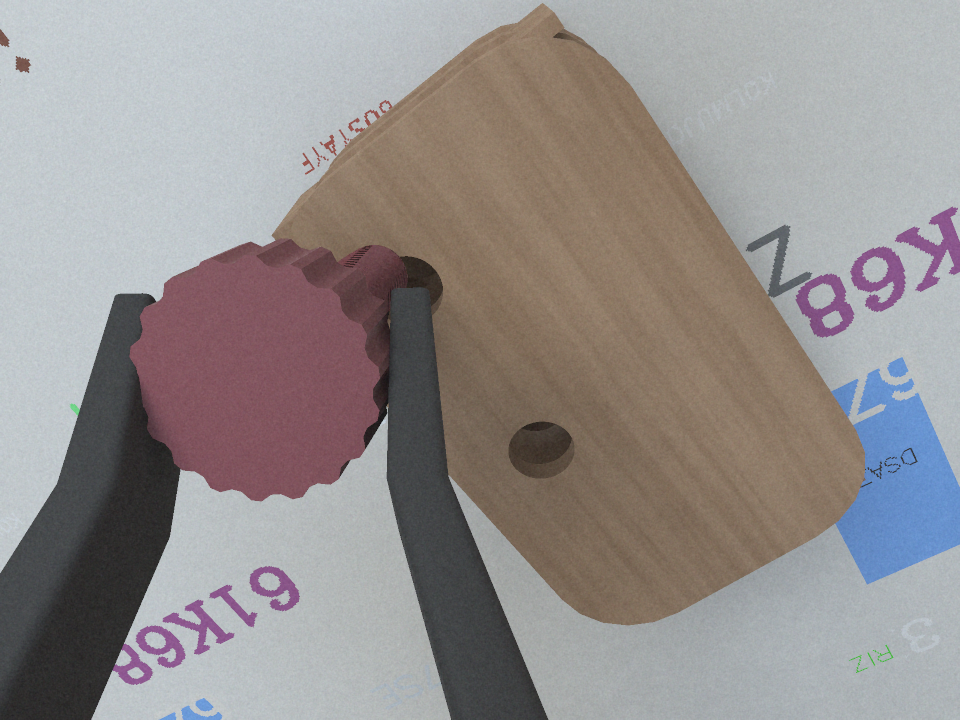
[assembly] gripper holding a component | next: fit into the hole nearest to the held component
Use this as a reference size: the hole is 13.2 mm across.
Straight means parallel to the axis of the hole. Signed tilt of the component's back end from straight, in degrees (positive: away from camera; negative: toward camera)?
-6°
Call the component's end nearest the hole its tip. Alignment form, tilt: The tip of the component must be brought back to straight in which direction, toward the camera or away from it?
The tip must be brought back 6° toward the camera.
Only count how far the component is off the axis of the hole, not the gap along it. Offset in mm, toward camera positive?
1.5 mm
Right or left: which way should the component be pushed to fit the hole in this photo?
It should be pushed to the right.
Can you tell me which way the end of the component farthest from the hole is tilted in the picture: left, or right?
Left
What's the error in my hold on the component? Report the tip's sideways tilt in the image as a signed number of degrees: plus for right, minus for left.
8°
